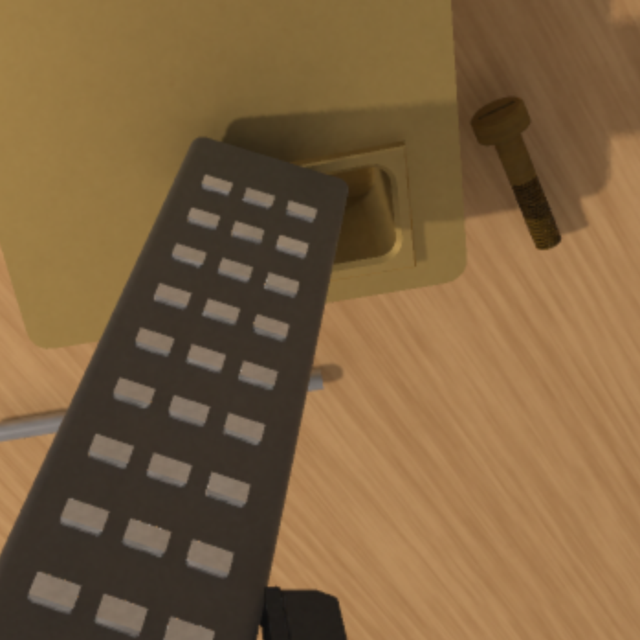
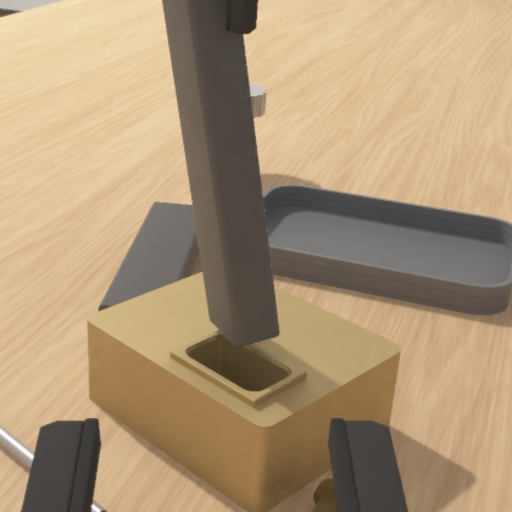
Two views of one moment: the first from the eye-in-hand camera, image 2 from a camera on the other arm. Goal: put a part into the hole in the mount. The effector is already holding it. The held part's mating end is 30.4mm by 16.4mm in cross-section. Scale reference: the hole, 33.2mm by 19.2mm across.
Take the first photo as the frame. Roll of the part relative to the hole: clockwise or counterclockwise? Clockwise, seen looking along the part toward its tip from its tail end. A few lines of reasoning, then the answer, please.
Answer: Across its tip, its midline runs from (183, 171) to (337, 218)
Matched to the hole, that would run from (182, 202) to (341, 187)
So it's rolled about 25° clockwise
=> Clockwise

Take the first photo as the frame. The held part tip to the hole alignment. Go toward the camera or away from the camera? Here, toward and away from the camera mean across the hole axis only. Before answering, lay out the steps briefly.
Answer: The first photo: tip at (260, 194), hole at (308, 227)
The second photo: tip at (243, 327), hole at (237, 361)
Let g be the gap along the axis, d the offset away from the first photo's camera, and s the offset to the right in the first photo
s ≈ -8.0 mm
In the first photo it looks -7.9 mm out along the axis: 0.43 g + 0.9 d + 0.04 s = -7.9
In the second photo it looks 11.9 mm out along the axis: 0.85 g - 0.39 d - 0.35 s = 11.9
Solving: g = 5.6 mm, d = -11.1 mm
=> Away

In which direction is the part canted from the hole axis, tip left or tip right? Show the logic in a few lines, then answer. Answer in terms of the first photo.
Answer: Tip at (260, 194)
50 mm back along its center line: (210, 344)
If it were straight, that would be at (277, 326)
The difference has a component of 69.9 px left
At about 6.57 px/mm, that's 69.9 / 6.57 = 10.6 mm
Its tail end leans asin(10.6 / 50) = 12° that way, so its tip points right
=> Right

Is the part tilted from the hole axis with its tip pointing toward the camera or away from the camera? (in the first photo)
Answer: Toward

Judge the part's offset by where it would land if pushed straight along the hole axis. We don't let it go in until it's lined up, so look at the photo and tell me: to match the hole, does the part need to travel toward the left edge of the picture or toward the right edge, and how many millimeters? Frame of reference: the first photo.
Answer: Toward the right edge, 8.0 mm

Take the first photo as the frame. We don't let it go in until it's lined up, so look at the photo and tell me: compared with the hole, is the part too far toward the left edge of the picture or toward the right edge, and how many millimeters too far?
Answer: Toward the left edge, 8.0 mm
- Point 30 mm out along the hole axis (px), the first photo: (323, 299)
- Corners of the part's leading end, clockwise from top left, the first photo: (193, 132), (352, 181), (324, 254), (173, 207)
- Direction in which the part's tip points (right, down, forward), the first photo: [0.25, -0.60, 0.76]
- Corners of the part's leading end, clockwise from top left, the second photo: (207, 319), (249, 308), (282, 335), (237, 348)
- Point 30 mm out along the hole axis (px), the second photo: (242, 281)
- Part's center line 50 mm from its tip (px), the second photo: (224, 188)
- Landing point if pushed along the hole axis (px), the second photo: (242, 341)
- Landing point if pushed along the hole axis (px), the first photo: (258, 183)
